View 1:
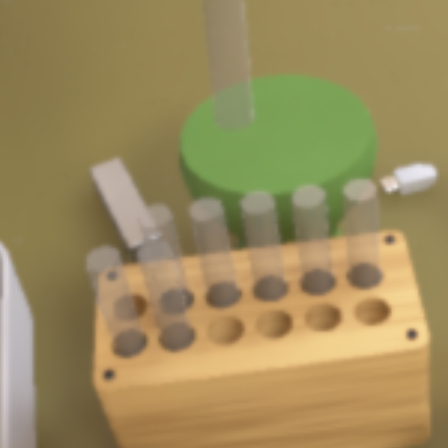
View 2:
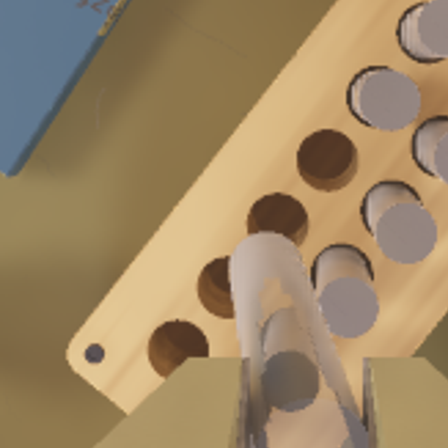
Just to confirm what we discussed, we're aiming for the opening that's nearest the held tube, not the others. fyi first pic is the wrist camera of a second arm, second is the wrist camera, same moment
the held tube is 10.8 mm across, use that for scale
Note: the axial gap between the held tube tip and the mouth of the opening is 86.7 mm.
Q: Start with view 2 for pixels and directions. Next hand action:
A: Tilt the held tube's tail end 5° left and 6° up in the image, pivoting on its tip. Move the held tube 3 mm down in the image. Then guide it straight in.
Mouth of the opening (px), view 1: (274, 324)
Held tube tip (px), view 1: (234, 121)
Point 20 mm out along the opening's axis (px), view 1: (267, 283)
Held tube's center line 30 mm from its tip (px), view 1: (225, 21)
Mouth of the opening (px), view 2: (277, 224)
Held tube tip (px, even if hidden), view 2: (265, 267)
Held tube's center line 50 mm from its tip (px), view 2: (294, 377)
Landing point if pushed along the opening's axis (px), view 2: (276, 208)
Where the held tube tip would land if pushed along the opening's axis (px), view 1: (267, 329)

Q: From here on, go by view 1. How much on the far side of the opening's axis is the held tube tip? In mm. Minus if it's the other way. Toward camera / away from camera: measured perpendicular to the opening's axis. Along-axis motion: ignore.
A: -2

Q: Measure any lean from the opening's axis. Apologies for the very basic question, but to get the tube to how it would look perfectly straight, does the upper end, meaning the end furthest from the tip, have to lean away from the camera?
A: No

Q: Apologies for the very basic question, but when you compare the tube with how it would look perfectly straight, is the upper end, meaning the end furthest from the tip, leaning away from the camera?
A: Yes
